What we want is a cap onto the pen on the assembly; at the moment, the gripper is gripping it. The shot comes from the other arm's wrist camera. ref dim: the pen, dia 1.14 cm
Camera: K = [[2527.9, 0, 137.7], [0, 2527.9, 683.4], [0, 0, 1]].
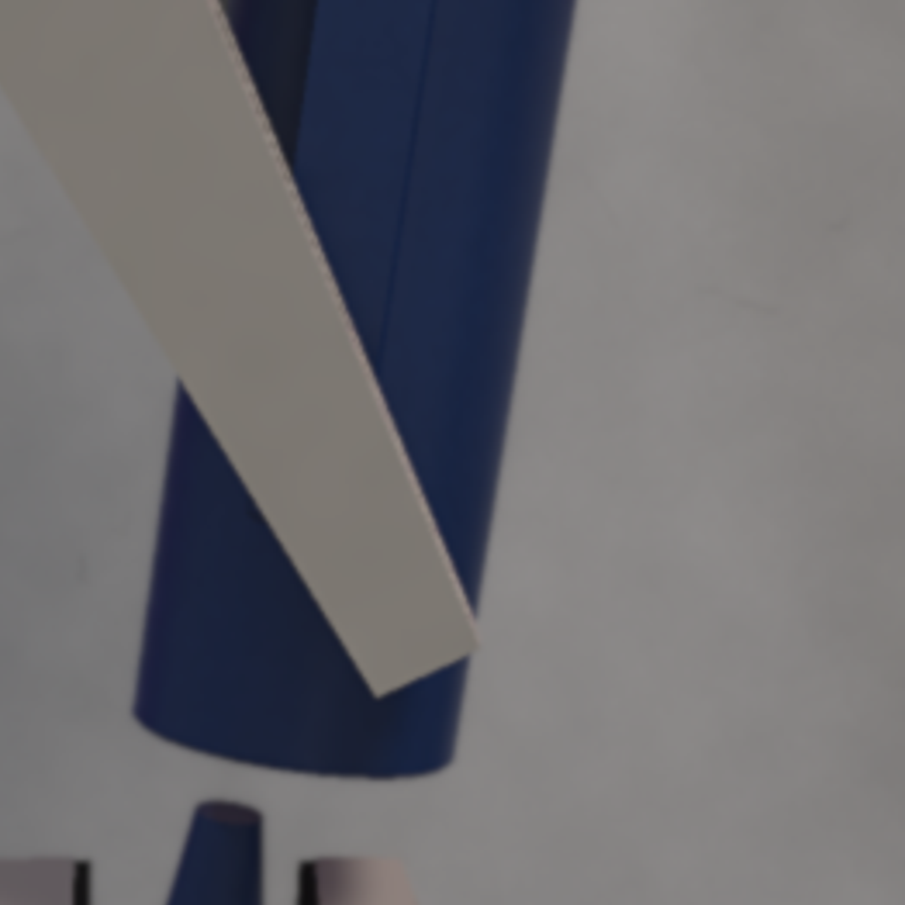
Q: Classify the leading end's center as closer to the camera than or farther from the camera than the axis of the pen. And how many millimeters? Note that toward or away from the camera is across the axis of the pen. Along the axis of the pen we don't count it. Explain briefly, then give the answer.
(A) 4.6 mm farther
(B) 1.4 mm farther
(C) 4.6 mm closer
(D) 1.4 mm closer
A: Leading end at (291, 739), pen at (229, 811)
Gap along the axis ≈ 4.6 mm
Pushed straight on, it lands at (278, 828)
Its miss has a component of 9.5 px closer to the camera
Scale that way ≈ 6.59 px/mm
Offset = 9.5 / 6.59 = 1.4 mm
Answer: D

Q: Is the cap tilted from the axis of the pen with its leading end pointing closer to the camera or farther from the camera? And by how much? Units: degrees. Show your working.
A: If it were straight, the cap would be seen about 73° from end-on
It's seen about 78° from end-on
Its tail end leans 78 - 73 = 5° farther from the camera, so its leading end points closer to the camera
Answer: 5 deg closer

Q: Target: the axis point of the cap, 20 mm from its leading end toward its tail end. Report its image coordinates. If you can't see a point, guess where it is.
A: (354, 320)

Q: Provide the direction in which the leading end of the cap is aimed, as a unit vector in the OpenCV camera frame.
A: [-0.13, 0.97, 0.19]

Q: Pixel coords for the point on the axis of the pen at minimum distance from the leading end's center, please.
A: (242, 722)

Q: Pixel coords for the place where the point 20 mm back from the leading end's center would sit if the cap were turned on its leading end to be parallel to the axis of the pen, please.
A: (354, 323)

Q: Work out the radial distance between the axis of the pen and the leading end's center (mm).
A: 2.9

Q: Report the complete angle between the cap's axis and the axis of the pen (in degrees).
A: 5
